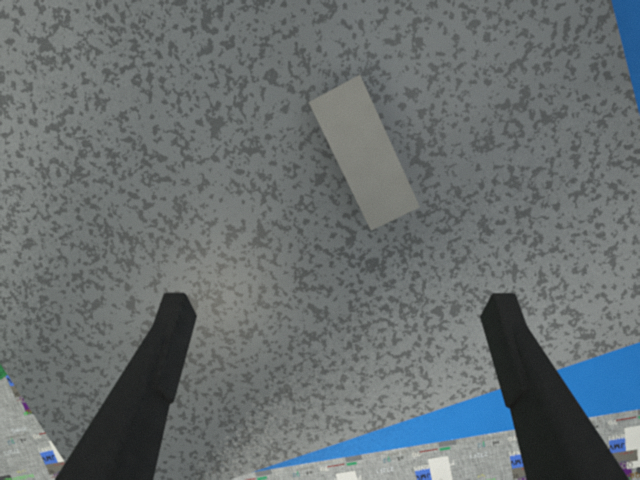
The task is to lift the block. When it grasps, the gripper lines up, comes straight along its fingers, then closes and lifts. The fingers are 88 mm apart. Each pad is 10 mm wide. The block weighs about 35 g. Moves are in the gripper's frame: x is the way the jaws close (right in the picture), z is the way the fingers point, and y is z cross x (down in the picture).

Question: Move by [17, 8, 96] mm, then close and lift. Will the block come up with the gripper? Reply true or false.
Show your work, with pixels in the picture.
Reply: Open fingertips: [280, 143] and [464, 141]
Their height above the table: 8 mm
Way in: clear.
The fingers overlap it by 25 mm from their tips.
Width at the pads: 36 mm
Once gripped, the pads press on it head-on.
Weight: about 35 g
Center of mass: [363, 155]
The pads can hold that.
Answer: true
